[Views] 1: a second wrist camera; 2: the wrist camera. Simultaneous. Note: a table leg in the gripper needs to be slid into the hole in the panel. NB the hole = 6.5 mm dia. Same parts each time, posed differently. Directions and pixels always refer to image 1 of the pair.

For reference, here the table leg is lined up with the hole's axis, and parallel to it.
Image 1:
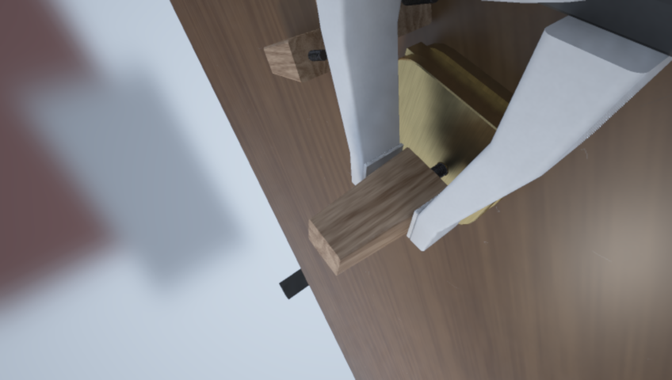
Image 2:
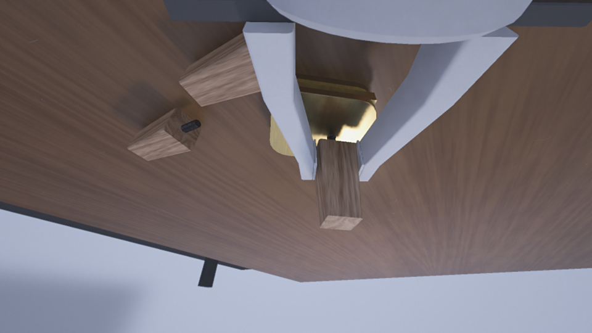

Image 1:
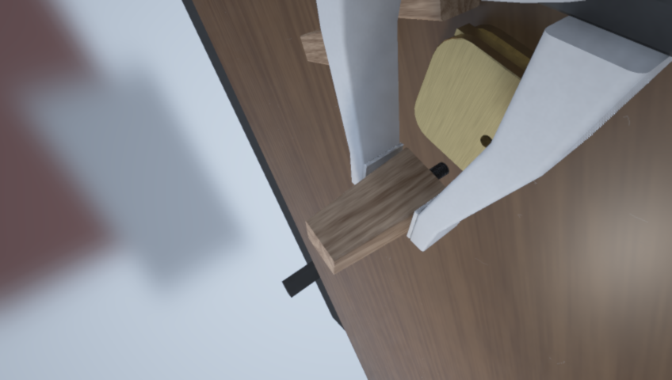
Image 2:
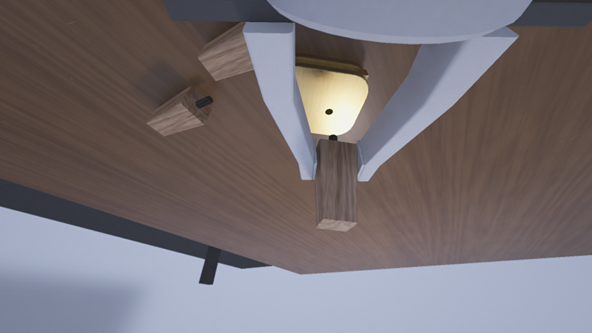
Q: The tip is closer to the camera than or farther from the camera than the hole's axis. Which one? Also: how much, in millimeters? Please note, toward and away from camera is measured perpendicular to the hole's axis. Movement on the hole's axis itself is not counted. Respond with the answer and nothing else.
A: Closer, 2.4 mm
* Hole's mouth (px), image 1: (486, 141)

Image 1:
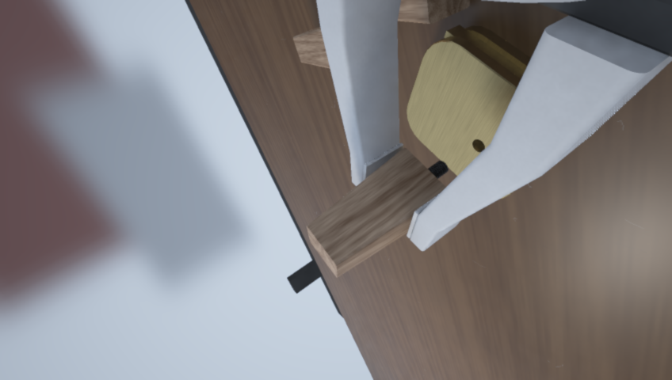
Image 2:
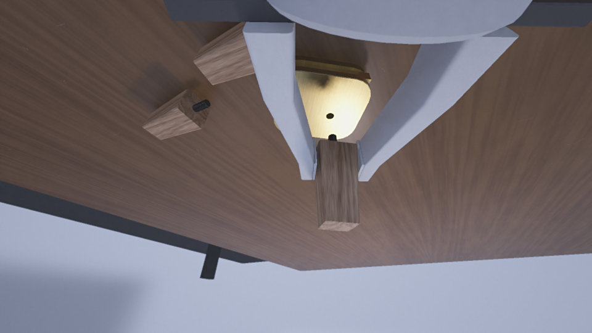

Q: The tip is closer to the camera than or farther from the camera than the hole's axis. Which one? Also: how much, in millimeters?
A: Closer, 2.2 mm
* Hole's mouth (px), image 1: (478, 145)
